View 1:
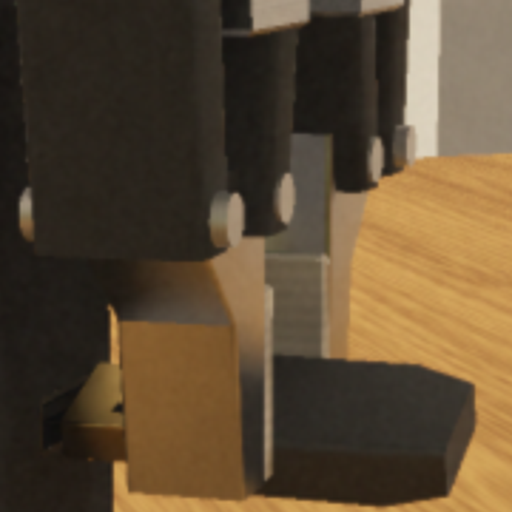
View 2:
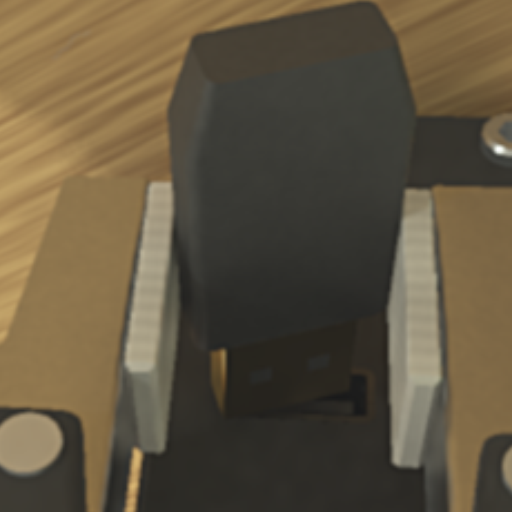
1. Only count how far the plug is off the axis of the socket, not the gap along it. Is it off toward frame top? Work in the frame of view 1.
Yes
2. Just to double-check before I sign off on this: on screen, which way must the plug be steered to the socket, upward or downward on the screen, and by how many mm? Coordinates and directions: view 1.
Downward, 1 mm
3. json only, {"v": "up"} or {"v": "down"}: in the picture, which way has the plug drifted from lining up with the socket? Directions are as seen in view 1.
{"v": "up"}
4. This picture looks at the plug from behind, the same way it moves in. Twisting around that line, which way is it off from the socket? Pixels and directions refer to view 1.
Counterclockwise.
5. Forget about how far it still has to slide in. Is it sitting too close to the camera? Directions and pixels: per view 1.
No
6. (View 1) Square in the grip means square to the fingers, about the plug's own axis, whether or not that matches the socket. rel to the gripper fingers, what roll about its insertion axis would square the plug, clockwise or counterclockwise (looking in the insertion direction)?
clockwise
